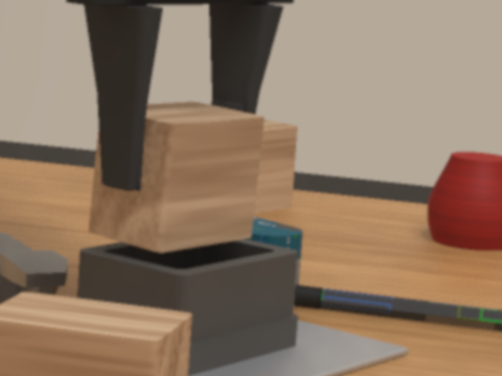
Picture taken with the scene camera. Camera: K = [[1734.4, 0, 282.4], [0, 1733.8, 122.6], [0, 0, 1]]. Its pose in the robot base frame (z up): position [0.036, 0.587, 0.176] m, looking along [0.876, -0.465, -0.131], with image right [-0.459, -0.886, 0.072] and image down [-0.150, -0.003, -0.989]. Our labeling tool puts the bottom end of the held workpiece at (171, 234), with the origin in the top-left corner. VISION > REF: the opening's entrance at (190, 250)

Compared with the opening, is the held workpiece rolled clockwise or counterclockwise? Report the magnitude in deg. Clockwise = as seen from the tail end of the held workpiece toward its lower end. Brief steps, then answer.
Across its lower end, its midline runs from (134, 224) to (208, 244)
Matched to the opening, that would run from (134, 224) to (208, 244)
So it's rolled about 0°
So: 0°
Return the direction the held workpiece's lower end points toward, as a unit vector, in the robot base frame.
[0.03, 0.03, -1.00]
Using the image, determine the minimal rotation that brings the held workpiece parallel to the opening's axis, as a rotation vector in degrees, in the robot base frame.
[-2, 2, 0]
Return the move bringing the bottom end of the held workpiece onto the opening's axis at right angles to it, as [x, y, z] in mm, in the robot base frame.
[-5.5, -6.1, 0.0]
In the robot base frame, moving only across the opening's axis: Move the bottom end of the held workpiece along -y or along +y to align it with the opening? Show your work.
Move right ≈ 7.8 mm, along [-0.42, -0.91, 0.00]
Move to the far side ≈ -2.5 mm, along [0.91, -0.42, 0.00]
y: 7.8 × -0.91 + -2.5 × -0.42 = -6.0 mm
So: -y
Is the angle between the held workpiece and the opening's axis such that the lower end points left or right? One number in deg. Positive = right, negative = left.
-2
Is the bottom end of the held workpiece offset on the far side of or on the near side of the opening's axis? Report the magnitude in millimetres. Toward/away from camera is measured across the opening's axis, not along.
Can't tell exactly from this view: probably between 0.0 mm and 11.0 mm to the far side. I'd look again from closer, or from another side.
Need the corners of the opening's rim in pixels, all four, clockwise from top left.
(100, 250), (199, 233), (278, 250), (181, 270)
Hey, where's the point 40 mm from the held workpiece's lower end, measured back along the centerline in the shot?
(182, 130)
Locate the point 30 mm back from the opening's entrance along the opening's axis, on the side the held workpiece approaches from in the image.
(196, 172)
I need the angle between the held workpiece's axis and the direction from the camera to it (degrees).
78°
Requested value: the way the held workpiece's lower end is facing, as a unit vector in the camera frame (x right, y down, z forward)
[-0.11, 0.98, 0.14]
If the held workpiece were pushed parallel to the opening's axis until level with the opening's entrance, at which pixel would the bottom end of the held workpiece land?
(170, 248)
